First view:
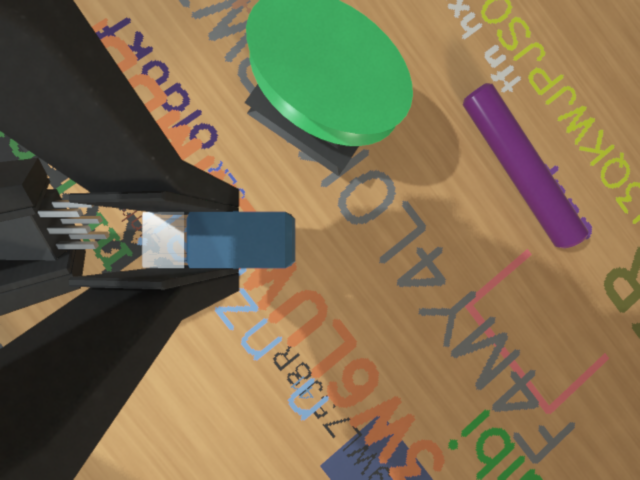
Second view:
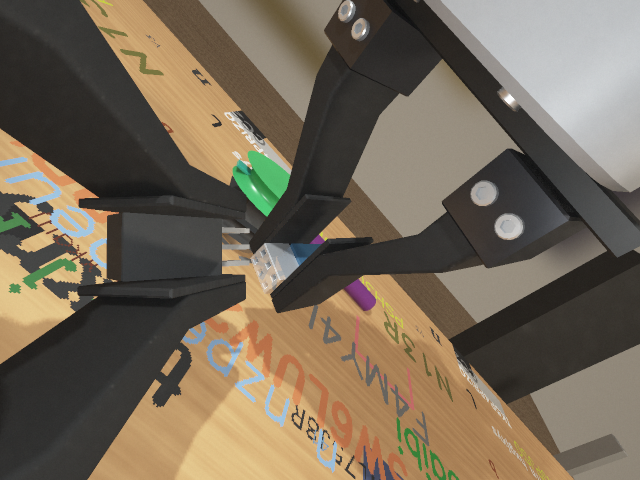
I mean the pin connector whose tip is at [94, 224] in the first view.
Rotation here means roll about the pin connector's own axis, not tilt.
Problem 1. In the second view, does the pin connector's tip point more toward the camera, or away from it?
away
